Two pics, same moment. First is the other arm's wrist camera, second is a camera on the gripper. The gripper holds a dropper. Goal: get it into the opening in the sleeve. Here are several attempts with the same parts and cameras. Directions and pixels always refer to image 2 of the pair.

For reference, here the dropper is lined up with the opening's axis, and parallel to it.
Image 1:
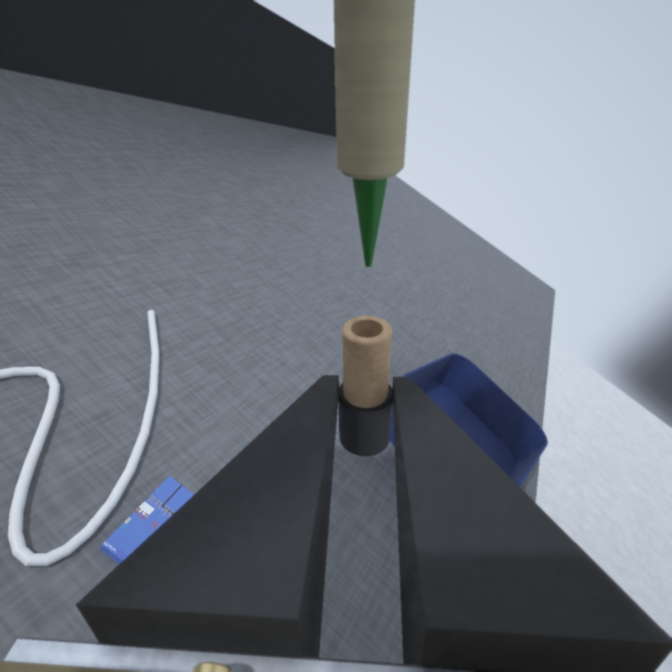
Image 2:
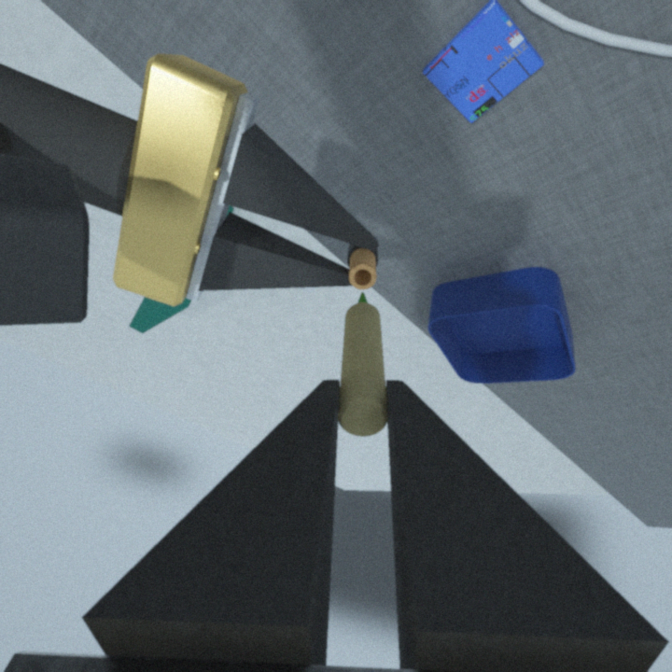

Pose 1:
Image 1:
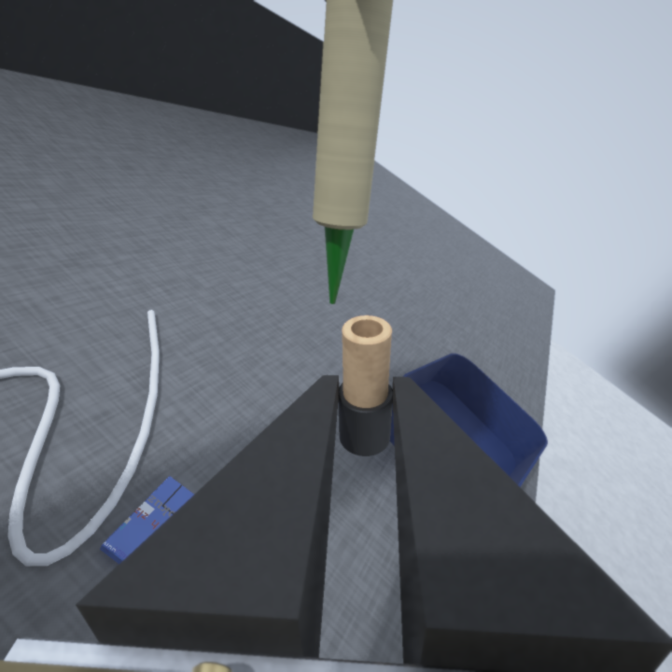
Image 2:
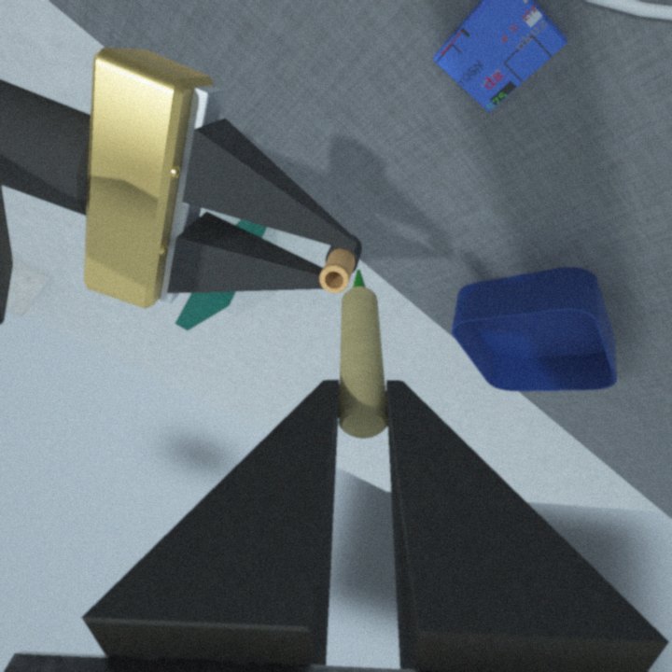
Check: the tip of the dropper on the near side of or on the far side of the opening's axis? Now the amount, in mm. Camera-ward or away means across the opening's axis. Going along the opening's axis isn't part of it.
Near side, 8.6 mm
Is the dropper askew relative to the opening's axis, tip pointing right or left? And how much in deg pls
Left, 10°
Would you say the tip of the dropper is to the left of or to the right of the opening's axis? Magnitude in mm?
Right, 8.2 mm
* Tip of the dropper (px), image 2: (358, 270)
